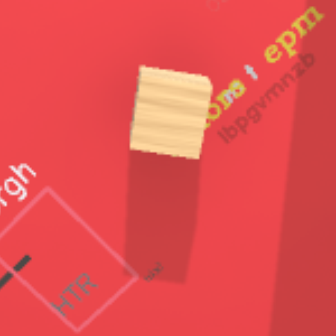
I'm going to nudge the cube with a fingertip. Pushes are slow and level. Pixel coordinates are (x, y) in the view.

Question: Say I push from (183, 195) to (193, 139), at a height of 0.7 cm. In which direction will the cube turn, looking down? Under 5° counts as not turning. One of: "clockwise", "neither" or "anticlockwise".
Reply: anticlockwise
